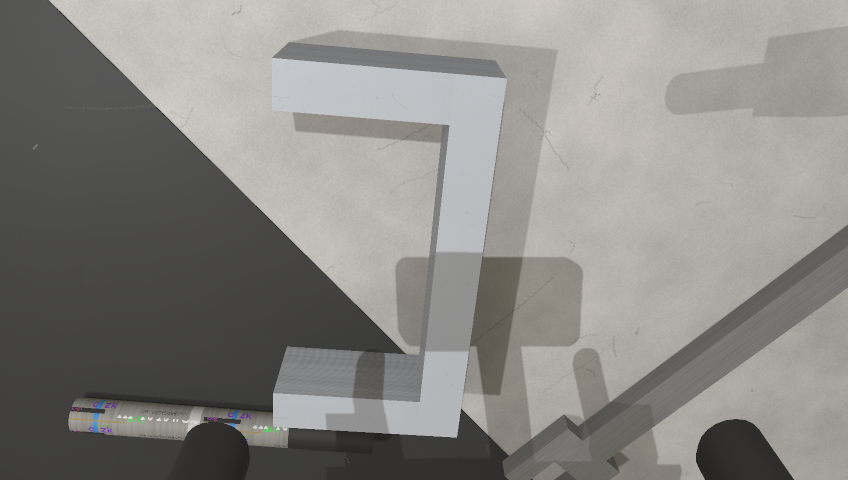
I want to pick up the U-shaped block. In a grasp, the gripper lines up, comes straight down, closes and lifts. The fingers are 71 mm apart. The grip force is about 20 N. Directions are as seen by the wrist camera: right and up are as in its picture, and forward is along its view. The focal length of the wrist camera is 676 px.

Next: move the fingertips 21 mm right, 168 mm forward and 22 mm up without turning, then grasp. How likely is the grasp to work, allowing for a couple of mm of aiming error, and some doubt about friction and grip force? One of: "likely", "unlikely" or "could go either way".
likely

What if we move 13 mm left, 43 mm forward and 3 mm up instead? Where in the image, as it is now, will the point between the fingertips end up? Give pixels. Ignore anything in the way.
(402, 370)

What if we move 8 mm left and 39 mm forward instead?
(424, 387)

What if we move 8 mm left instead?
(424, 444)

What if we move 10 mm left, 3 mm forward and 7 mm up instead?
(409, 399)

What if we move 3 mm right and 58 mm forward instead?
(469, 372)
